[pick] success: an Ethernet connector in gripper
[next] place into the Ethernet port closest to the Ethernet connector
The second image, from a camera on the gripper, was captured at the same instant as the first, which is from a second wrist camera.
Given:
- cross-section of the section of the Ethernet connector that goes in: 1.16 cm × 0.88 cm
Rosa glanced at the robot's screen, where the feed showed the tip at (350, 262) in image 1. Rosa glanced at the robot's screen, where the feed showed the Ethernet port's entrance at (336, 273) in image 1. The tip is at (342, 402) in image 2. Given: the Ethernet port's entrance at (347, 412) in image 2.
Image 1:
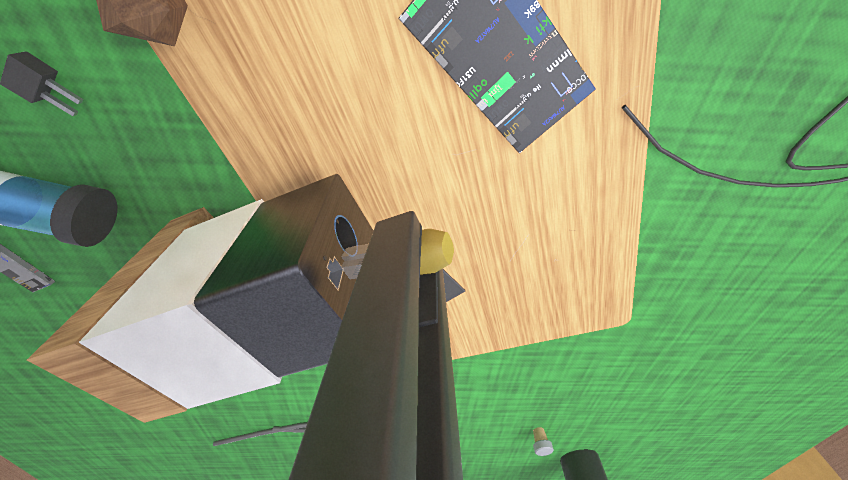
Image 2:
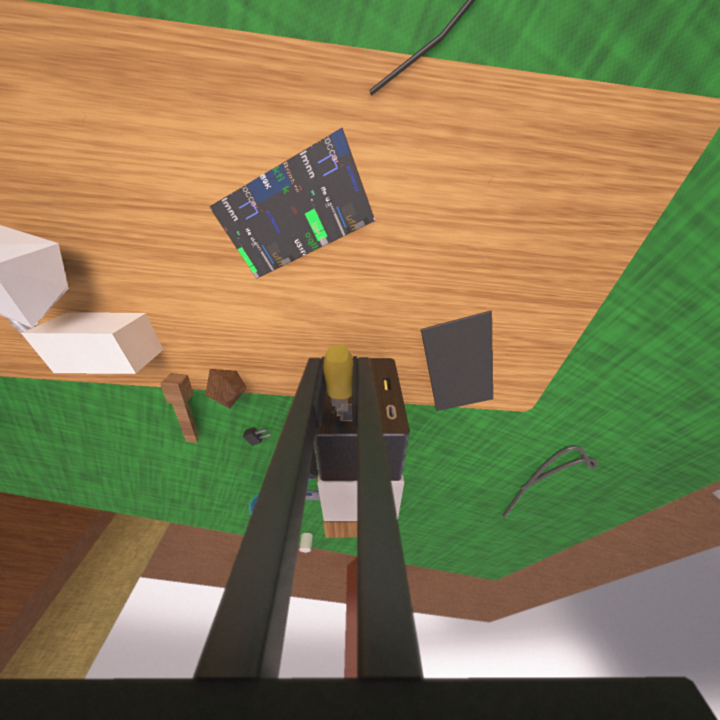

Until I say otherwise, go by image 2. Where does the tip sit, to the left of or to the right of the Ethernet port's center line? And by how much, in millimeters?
2.8 mm left
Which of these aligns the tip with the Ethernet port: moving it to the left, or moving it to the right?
right
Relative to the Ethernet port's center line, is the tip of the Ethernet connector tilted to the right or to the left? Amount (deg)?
1° right
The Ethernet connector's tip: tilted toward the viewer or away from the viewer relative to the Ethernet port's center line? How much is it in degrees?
15° away
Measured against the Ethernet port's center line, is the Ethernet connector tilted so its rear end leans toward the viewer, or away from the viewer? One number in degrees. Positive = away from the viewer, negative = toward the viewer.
-15
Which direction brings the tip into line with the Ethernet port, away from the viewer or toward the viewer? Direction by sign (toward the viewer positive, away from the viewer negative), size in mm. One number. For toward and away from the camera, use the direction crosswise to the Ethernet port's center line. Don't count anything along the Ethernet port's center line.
-0.2
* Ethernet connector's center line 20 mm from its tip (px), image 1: (395, 255)
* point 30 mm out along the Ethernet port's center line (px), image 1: (404, 250)
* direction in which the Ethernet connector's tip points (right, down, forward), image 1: [-0.91, 0.15, 0.39]
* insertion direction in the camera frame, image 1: [-0.93, 0.31, 0.18]
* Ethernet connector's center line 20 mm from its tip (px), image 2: (340, 381)
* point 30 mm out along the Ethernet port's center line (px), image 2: (346, 370)
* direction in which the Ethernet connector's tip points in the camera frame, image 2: [0.01, 0.65, 0.76]
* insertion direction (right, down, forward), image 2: [0.01, 0.82, 0.57]
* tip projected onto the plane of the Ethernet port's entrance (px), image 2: (342, 412)
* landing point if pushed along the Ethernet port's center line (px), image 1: (332, 268)
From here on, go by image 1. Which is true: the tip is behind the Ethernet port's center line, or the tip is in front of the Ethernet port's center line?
in front
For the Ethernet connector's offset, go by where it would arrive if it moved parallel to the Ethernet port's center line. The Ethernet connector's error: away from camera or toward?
Toward the camera.
